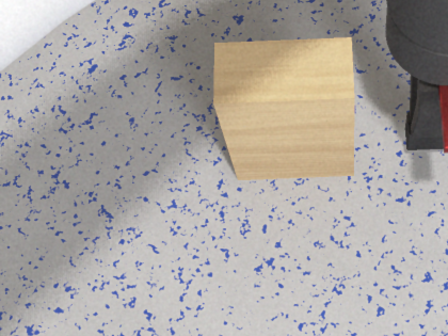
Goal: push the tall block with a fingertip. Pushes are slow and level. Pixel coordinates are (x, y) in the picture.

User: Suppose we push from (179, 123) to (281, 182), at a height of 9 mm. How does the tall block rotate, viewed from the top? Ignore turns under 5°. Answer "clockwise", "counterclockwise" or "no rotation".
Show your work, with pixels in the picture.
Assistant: In the picture, it goes mostly right.
The center of mass is at (290, 114). Projected to the push's height, it's at (294, 145).
The push's line passes below the center of mass.
Pushing right, below the center of mass, turns it counterclockwise.
Answer: counterclockwise
